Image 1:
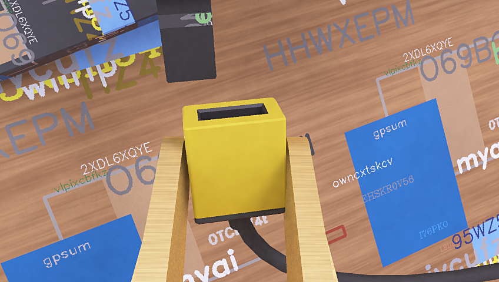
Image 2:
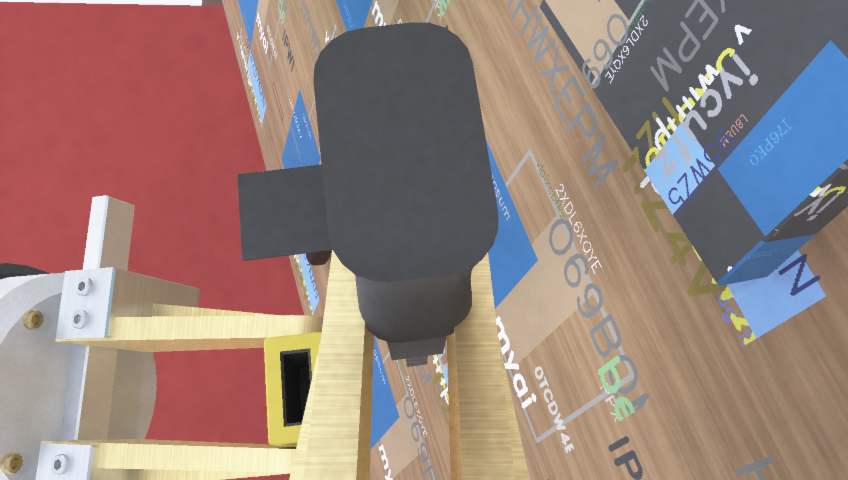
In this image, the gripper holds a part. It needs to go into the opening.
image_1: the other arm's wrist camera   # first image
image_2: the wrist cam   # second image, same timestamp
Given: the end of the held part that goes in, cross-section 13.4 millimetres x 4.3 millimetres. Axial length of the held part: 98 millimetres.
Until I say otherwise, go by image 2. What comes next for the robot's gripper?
Move the part 24.0 mm to the left and 10.9 mm toward the bottom of the picture. Then slide it straight in.
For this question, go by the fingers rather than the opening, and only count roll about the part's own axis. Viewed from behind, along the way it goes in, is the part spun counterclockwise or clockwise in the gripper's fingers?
counterclockwise
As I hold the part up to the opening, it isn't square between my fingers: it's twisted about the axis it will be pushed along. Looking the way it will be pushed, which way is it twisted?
Counterclockwise
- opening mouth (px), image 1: [232, 111]
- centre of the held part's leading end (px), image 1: [191, 78]
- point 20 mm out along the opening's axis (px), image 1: [226, 21]
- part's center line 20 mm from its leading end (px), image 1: [183, 3]
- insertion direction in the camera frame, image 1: [0.04, 0.89, 0.45]
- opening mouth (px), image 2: [297, 386]
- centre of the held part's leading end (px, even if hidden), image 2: [413, 334]
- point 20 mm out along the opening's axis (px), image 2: [280, 375]
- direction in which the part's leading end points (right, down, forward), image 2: [-0.01, 0.30, 0.96]
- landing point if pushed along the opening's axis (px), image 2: [413, 334]
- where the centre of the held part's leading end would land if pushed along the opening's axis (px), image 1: [191, 79]
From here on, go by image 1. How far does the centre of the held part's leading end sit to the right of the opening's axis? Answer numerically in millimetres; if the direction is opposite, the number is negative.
-9.2
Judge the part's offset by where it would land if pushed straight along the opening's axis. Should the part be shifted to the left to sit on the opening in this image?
No
